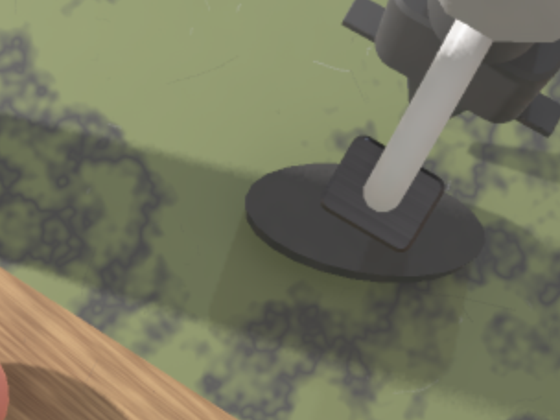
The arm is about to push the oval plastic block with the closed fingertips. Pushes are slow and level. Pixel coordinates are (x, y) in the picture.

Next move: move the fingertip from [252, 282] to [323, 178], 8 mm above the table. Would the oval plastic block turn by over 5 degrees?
Yes
